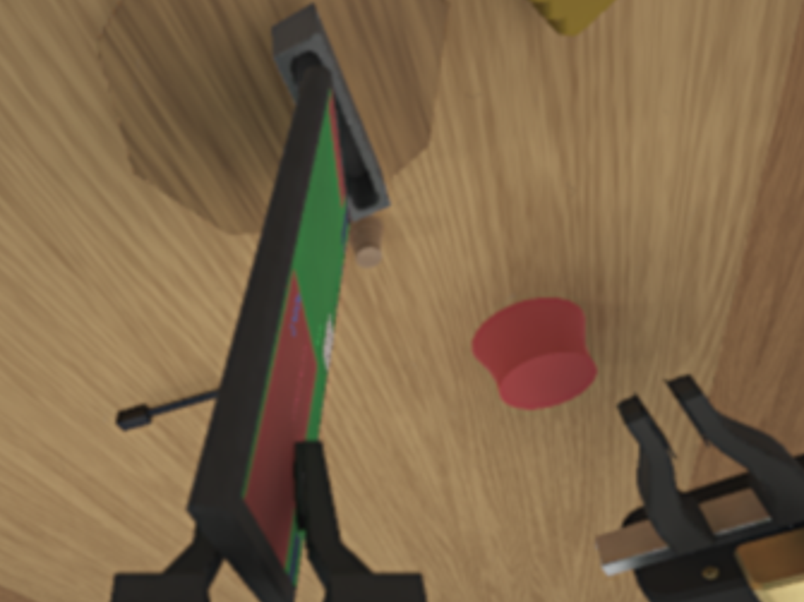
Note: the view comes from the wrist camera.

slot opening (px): (338, 140)
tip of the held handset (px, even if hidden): (329, 156)
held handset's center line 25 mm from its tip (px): (320, 204)
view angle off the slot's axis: 29.1°
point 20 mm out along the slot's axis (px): (344, 171)
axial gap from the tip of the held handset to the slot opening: 9.8 mm
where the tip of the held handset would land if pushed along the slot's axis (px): (327, 141)
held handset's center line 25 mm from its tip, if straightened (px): (336, 198)
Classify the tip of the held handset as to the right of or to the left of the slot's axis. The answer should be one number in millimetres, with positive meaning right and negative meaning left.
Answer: -3.9
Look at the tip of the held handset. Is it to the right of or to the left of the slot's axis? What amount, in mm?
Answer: 3.9 mm left
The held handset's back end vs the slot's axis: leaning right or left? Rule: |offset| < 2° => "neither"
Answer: left
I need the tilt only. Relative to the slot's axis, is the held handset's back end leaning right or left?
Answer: left
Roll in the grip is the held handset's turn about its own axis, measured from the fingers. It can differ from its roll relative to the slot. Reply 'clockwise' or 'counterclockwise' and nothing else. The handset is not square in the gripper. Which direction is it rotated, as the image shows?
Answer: counterclockwise
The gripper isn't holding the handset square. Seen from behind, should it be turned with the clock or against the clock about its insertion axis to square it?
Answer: It should be turned with the clock.
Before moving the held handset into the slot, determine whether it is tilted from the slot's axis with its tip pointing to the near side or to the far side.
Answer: near side
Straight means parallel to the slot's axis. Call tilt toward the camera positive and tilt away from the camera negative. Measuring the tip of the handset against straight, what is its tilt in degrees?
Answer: +2.4°
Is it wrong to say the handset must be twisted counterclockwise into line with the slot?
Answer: No
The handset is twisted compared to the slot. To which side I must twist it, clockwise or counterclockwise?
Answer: Counterclockwise
